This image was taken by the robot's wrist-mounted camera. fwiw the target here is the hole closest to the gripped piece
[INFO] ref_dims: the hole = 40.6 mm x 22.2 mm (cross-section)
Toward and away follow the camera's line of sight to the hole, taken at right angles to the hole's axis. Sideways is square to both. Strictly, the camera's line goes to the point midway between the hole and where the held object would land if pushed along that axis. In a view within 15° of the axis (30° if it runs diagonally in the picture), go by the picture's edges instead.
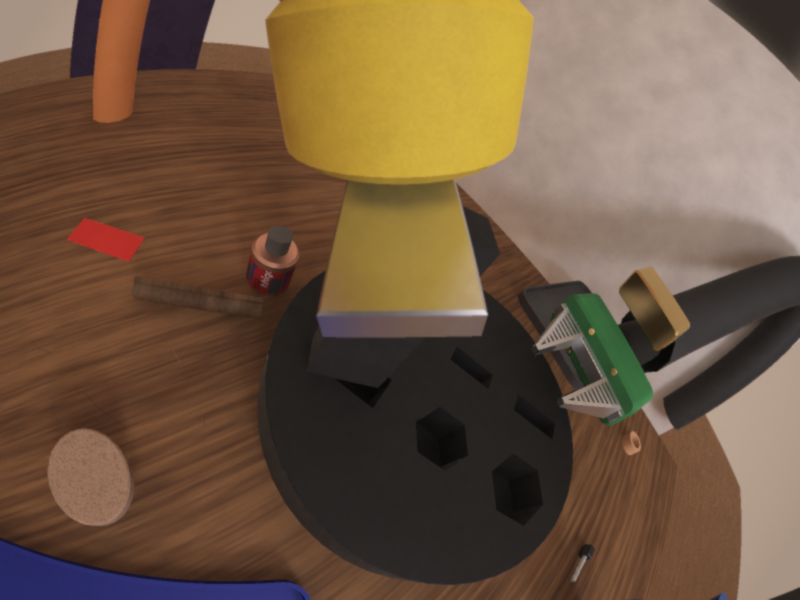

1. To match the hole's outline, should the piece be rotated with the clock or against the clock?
with

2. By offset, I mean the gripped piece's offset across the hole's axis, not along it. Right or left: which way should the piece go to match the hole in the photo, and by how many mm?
Right, 5 mm

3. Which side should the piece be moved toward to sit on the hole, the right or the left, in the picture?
right
